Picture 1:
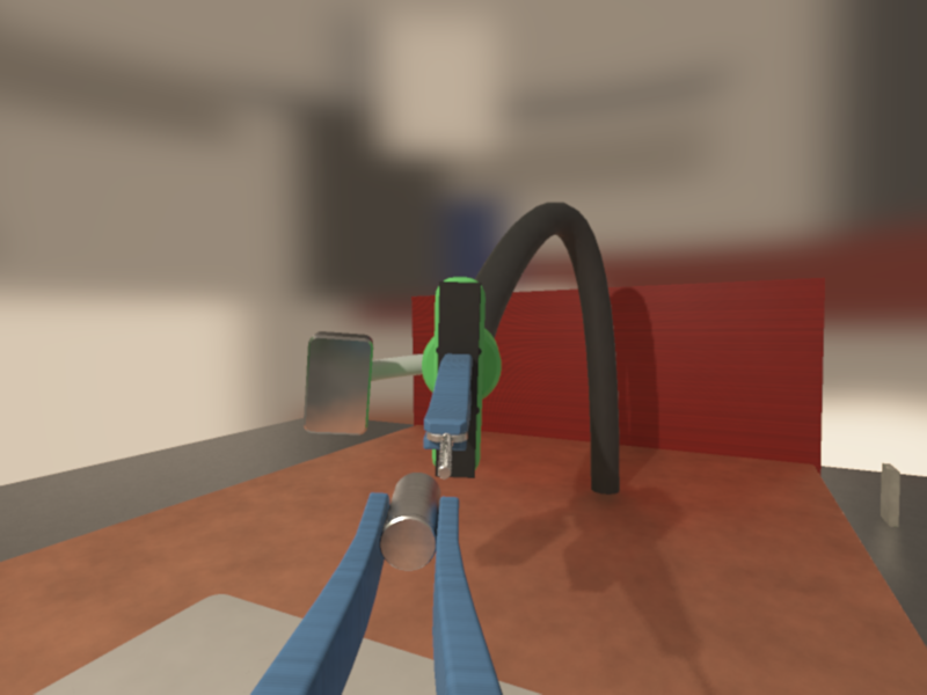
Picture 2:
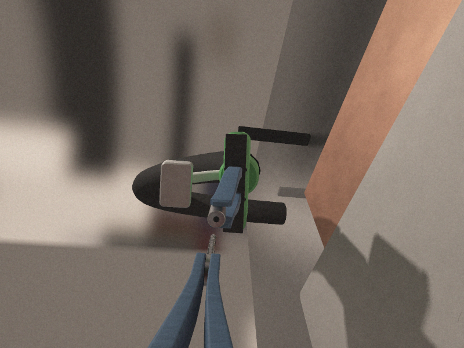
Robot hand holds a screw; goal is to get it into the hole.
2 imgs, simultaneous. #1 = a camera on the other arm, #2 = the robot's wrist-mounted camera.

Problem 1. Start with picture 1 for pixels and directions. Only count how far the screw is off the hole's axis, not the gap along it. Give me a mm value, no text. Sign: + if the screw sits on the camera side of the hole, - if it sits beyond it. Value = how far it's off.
1
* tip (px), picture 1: (444, 472)
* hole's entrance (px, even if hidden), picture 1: (417, 494)
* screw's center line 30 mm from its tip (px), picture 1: (446, 440)
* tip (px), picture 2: (213, 237)
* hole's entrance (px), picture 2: (216, 219)
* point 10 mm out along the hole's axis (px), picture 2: (215, 224)
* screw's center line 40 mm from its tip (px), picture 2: (206, 273)
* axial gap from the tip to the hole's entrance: 14 mm
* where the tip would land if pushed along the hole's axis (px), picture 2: (214, 228)
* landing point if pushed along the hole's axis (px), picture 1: (443, 492)
